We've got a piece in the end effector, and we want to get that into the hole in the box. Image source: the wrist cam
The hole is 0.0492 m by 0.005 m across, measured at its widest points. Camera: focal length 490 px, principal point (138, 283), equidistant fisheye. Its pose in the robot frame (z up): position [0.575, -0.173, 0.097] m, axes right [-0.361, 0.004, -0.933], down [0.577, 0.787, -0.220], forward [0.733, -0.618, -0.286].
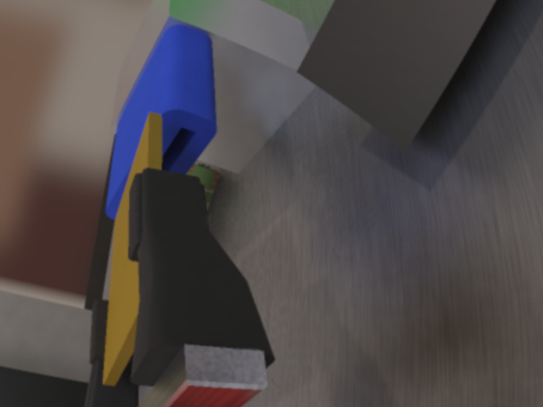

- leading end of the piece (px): (135, 171)
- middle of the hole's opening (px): (157, 176)
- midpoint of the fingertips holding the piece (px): (138, 257)
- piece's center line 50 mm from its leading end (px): (128, 310)
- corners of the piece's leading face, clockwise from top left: (149, 111), (161, 113), (125, 220), (115, 218)
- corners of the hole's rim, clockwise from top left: (181, 127), (196, 132), (138, 215), (126, 212)
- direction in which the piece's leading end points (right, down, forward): [0.03, -0.84, 0.55]
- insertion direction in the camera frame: [0.07, -0.89, 0.45]
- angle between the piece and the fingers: 2.0°
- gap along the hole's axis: 6 mm
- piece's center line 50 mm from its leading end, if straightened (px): (122, 320)
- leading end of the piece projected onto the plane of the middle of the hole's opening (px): (137, 156)

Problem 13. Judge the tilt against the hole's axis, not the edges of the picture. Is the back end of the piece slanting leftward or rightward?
It slants rightward.

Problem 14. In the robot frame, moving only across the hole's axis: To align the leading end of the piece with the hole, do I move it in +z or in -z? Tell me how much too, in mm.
-z, 10 mm

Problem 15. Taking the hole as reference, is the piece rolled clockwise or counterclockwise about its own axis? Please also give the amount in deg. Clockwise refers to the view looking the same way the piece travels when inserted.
counterclockwise, 7.7°

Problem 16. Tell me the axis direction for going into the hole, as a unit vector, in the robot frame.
[-0.20, -0.98, 0.00]

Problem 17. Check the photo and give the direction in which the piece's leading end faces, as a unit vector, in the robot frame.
[-0.09, -1.00, 0.00]

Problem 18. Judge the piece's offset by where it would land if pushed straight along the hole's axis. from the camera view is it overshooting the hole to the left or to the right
to the left

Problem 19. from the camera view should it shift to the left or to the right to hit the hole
to the right

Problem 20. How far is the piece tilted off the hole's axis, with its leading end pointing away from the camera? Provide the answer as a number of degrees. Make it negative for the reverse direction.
6.3

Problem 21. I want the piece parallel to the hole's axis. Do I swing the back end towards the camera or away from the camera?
away

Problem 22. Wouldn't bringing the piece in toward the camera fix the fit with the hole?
No
